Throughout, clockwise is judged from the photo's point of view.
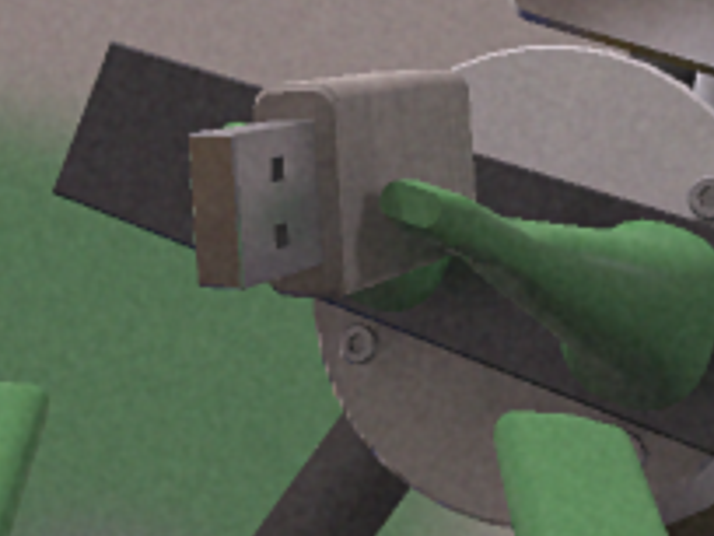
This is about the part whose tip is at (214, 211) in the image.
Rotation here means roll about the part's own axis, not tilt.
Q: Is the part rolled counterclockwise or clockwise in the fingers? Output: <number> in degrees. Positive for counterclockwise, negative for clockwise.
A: 16

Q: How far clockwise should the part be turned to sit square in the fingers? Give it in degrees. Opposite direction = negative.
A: 16
